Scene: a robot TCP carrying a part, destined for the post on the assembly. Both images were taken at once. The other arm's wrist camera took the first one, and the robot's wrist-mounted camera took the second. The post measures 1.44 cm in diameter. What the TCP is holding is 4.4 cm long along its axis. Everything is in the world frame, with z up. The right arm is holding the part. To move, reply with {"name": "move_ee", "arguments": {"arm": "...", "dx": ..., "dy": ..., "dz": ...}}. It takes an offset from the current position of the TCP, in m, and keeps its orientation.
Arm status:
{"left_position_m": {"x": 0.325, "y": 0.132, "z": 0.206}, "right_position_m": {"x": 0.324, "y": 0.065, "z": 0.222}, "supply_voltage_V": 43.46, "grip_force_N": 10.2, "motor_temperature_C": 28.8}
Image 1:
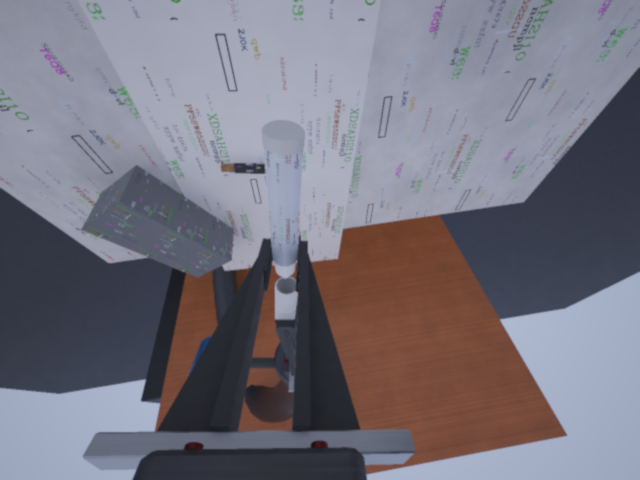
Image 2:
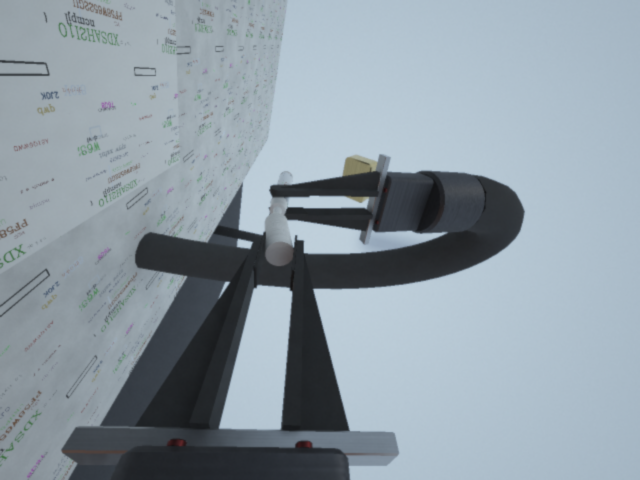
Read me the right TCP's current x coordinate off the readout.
0.324 m

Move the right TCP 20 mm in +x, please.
{"name": "move_ee", "arguments": {"arm": "right", "dx": 0.020, "dy": 0.000, "dz": 0.000}}
